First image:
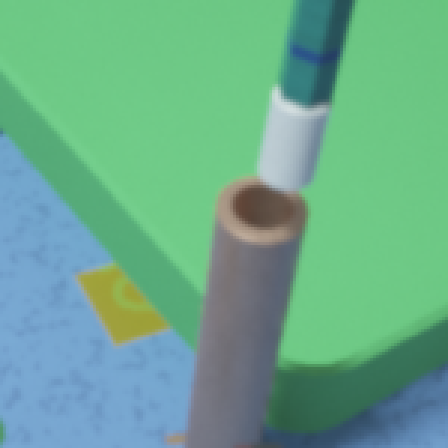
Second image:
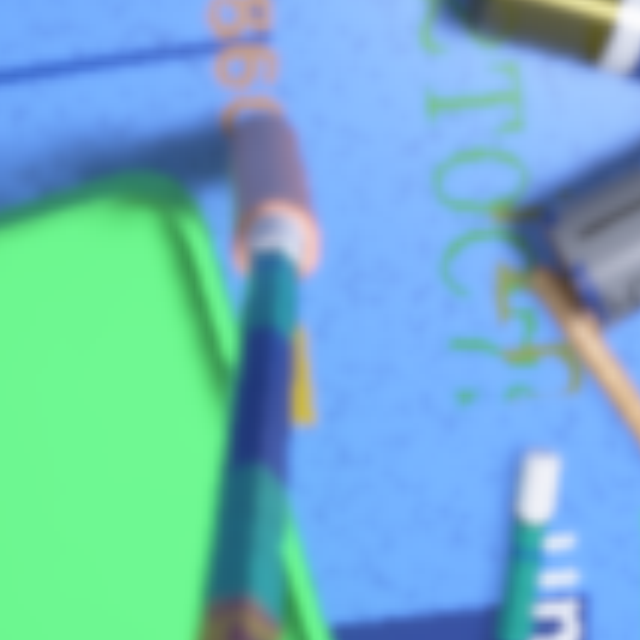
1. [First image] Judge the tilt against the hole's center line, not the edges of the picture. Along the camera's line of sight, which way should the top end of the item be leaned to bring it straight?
Toward the camera

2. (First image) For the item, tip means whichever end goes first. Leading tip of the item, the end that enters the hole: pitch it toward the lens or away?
Away

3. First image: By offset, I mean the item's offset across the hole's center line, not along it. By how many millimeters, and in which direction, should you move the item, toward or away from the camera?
3.8 mm away from the camera

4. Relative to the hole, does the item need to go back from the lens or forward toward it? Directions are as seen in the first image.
Back from the lens, 3.8 mm.

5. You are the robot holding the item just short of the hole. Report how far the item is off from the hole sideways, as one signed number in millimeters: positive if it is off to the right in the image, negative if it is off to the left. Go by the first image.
+2.3 mm

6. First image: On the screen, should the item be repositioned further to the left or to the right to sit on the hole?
It should be repositioned further to the left.

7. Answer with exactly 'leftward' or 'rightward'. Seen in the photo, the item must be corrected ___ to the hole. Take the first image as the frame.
leftward

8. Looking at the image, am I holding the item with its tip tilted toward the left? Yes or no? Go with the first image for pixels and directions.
Yes

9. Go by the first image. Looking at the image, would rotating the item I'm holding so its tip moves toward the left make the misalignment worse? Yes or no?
Yes

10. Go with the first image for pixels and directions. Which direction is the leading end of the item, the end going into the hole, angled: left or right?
left
